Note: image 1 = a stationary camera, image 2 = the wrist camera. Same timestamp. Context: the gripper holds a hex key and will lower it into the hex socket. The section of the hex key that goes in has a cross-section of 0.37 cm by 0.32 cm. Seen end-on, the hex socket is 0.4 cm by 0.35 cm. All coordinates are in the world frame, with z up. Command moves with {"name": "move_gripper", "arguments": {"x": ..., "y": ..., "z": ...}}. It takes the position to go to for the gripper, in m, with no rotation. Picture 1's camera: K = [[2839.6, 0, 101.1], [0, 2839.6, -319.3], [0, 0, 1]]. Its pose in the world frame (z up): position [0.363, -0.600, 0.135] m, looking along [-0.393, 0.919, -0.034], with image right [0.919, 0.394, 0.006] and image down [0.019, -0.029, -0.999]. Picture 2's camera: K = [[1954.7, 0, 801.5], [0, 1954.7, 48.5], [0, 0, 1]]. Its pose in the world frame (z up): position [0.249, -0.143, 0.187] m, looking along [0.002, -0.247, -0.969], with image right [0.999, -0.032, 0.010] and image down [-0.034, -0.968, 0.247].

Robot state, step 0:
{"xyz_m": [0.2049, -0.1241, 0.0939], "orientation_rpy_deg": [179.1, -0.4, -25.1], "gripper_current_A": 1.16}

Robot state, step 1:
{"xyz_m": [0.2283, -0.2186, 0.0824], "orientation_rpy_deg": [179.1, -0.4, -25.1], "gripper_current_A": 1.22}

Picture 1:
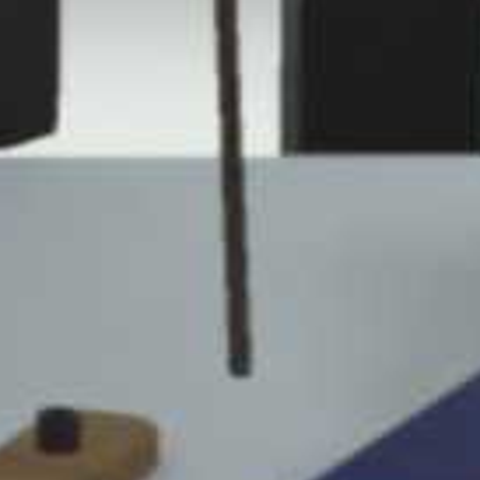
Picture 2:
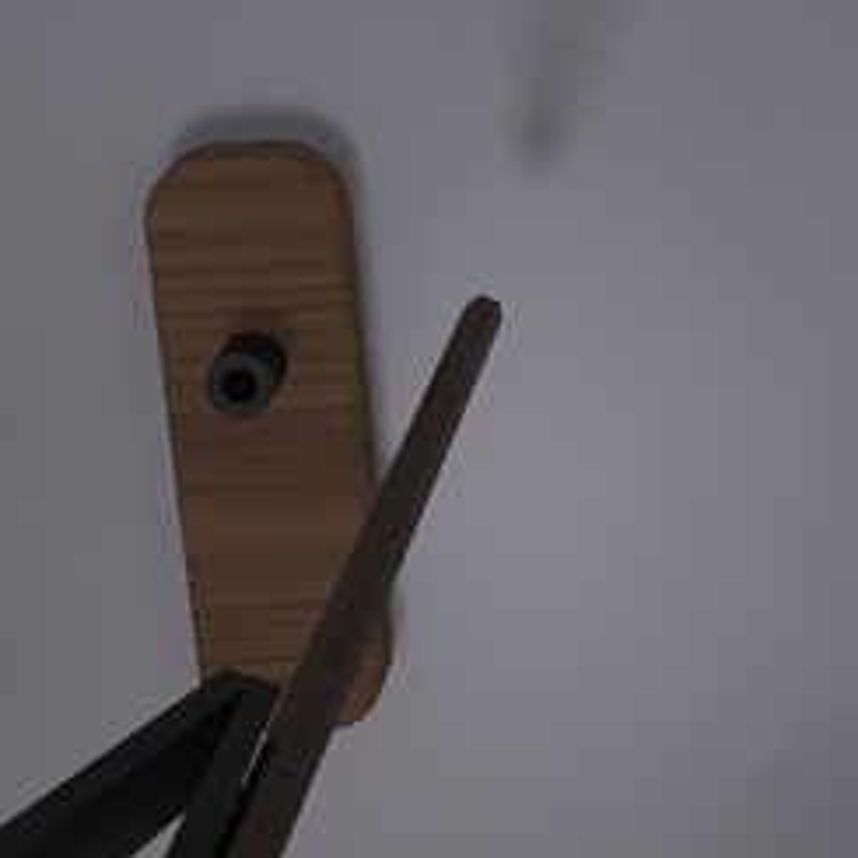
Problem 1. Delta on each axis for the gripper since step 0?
[0.0234, -0.0945, -0.0115]
